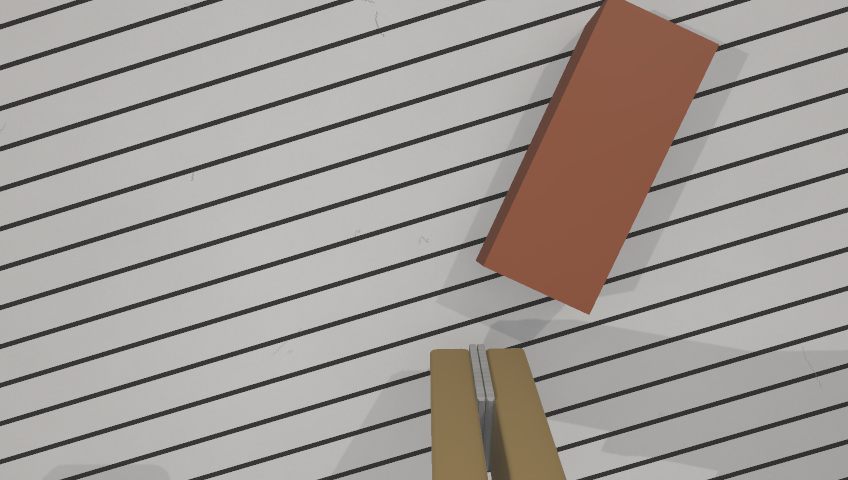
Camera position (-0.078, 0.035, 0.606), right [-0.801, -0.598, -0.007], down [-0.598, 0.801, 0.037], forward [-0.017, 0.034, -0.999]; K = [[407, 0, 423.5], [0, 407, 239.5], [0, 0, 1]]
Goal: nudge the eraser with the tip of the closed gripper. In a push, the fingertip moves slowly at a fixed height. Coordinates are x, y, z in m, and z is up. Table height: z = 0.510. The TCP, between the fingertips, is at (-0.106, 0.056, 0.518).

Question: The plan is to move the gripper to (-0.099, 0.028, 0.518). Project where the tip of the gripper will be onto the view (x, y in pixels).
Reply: (525, 257)

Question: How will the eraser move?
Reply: It slides along with almost no turn.
